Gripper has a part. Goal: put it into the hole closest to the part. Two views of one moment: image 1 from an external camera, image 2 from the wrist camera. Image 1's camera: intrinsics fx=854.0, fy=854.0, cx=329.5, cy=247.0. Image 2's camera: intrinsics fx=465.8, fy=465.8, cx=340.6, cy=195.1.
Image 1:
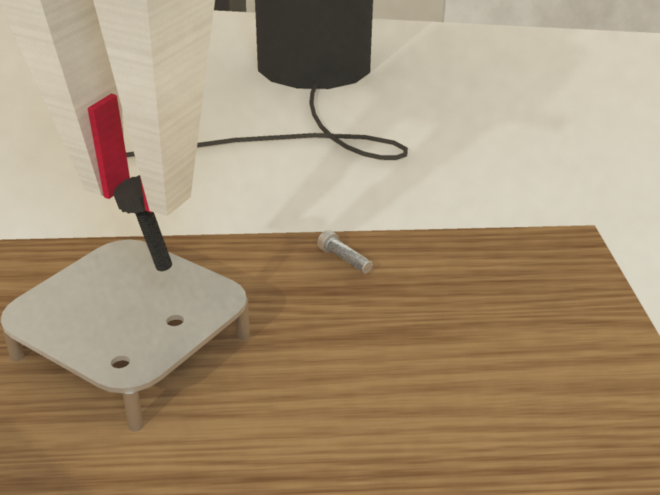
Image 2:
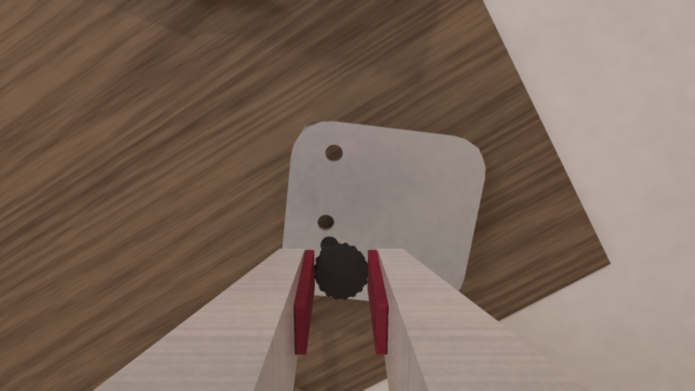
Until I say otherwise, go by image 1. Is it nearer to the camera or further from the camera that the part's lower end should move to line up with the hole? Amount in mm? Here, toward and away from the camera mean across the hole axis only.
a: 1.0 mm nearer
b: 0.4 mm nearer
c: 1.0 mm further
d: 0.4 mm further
a

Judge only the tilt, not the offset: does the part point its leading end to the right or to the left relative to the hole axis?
Right

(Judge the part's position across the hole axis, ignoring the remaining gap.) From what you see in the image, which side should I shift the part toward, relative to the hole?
The right

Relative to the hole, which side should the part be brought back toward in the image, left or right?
Right

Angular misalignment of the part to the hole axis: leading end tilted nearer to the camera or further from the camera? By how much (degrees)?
1° further
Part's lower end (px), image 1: (164, 266)
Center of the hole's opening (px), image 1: (174, 320)
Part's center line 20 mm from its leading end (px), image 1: (147, 219)
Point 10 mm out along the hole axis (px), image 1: (172, 298)
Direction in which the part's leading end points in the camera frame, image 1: [0.16, 0.78, 0.61]
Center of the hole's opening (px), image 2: (325, 222)
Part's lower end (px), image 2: (329, 244)
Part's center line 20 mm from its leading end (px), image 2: (336, 260)
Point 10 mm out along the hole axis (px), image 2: (325, 231)
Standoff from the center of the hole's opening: 23.3 mm
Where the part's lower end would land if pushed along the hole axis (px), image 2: (330, 222)
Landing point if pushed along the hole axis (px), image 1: (170, 319)
